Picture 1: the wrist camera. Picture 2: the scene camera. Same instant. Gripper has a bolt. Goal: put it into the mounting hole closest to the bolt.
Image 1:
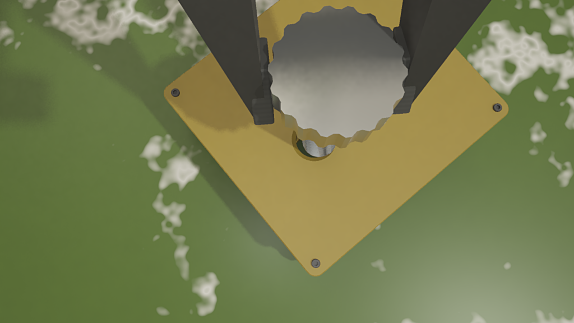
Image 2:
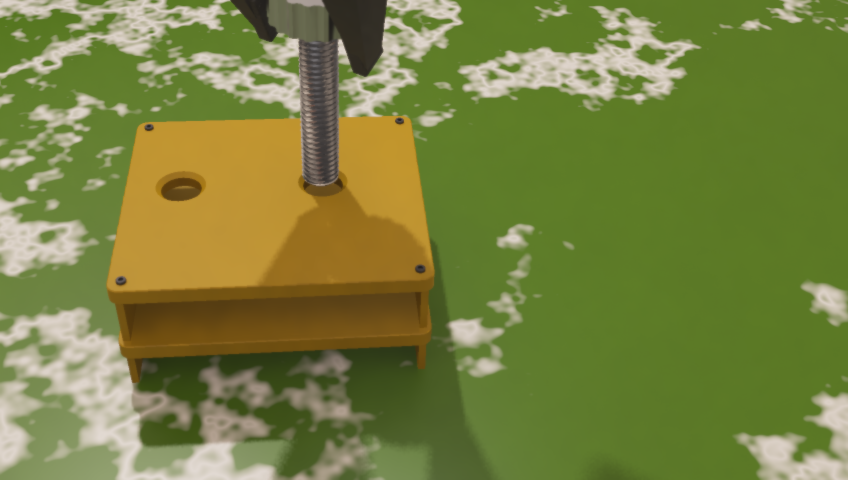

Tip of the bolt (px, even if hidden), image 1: x=318, y=141
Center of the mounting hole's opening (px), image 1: x=313, y=139
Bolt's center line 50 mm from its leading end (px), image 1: x=326, y=111
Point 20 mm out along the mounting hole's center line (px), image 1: x=317, y=129
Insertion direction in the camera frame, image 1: [-0.01, 0.16, 0.99]
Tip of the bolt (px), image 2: x=320, y=175
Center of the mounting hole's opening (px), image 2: x=322, y=181
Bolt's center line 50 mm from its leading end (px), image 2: x=319, y=76
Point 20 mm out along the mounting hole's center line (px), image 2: x=321, y=143
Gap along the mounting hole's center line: 1 mm
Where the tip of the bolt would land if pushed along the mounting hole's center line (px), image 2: x=320, y=178
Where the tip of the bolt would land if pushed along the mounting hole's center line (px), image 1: x=318, y=141

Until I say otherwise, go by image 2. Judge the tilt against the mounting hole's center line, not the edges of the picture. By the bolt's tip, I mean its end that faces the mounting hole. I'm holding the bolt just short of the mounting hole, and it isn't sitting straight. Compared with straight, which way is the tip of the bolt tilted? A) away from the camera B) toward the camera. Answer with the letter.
A

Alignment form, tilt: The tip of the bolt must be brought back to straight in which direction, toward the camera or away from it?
The tip must be brought back 2° toward the camera.

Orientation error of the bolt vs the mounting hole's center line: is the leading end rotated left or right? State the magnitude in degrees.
Left, 1°

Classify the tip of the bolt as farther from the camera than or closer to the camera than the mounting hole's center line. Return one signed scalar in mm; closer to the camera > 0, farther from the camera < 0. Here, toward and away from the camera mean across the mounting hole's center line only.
-2
